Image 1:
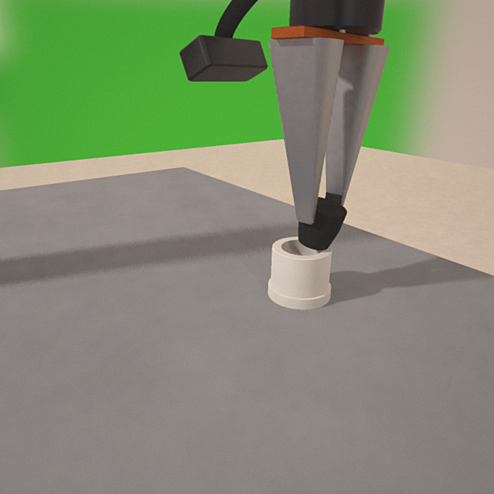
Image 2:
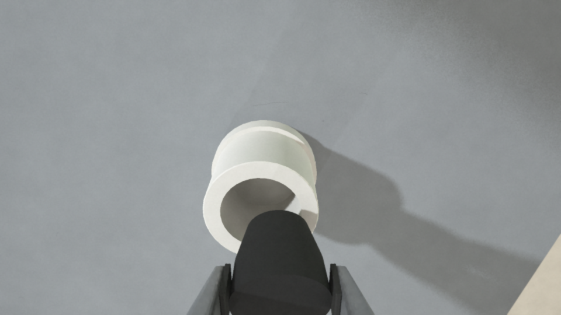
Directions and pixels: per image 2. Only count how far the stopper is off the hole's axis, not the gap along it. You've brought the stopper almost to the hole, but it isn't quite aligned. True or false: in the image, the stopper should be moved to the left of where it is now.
True

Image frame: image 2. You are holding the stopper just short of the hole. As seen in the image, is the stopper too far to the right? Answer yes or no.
Yes

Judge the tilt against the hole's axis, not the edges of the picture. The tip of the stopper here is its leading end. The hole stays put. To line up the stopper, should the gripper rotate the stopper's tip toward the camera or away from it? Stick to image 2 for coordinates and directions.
Rotate the tip 12° away from the camera.

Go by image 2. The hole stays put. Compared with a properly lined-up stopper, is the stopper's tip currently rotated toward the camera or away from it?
The tip is rotated 12° toward the camera.

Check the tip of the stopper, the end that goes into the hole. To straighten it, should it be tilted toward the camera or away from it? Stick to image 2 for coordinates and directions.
Away from it

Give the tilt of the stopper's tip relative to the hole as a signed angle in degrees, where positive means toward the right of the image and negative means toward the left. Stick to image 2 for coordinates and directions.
-3°

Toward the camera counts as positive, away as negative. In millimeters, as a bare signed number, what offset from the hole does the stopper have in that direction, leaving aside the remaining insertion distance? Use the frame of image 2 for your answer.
-5.3

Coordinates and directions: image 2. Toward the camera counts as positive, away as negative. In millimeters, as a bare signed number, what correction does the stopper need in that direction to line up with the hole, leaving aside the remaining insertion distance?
5.3
